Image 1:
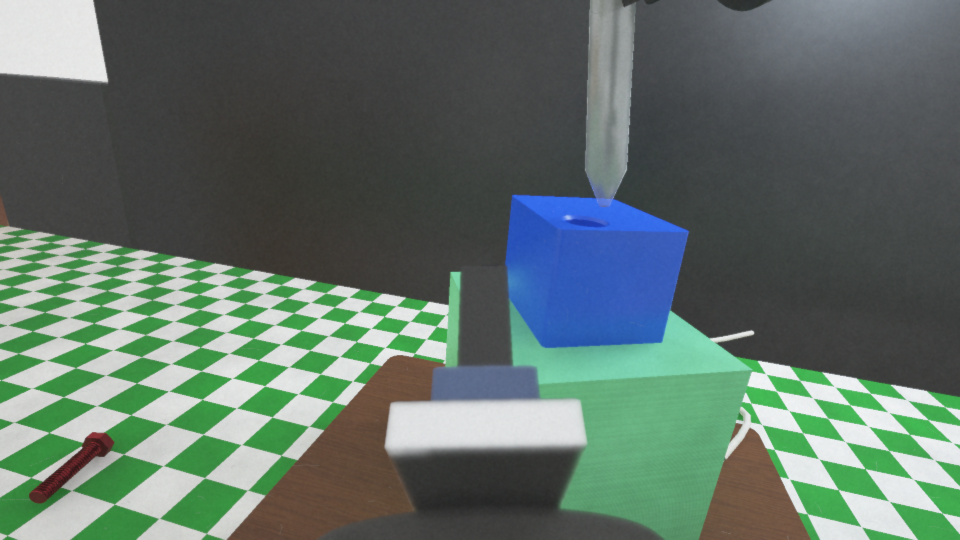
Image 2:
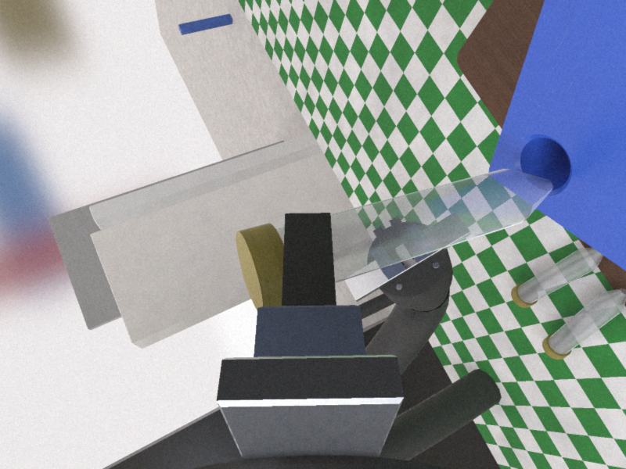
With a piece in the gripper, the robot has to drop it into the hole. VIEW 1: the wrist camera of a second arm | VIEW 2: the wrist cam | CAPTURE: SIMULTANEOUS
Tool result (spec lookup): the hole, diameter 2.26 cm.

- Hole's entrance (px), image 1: (585, 221)
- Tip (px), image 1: (604, 206)
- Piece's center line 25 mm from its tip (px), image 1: (606, 158)
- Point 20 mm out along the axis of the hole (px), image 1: (590, 183)
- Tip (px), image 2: (546, 185)
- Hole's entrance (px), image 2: (540, 166)
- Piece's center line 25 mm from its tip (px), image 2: (496, 200)
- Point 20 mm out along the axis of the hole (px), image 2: (505, 182)
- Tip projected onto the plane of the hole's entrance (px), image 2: (561, 178)
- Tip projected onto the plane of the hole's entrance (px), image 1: (601, 221)
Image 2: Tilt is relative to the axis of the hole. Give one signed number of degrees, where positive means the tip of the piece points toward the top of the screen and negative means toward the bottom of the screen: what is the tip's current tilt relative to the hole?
-7
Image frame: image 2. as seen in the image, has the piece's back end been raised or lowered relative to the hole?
it's been raised.
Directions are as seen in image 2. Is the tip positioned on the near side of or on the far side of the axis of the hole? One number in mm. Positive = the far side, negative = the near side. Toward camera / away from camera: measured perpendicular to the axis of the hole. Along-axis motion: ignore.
-5.6
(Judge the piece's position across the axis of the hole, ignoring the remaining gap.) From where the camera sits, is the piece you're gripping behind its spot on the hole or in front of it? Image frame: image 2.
In front
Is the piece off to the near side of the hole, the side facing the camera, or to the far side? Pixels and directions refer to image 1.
far
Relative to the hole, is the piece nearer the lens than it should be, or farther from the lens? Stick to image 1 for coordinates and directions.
Farther
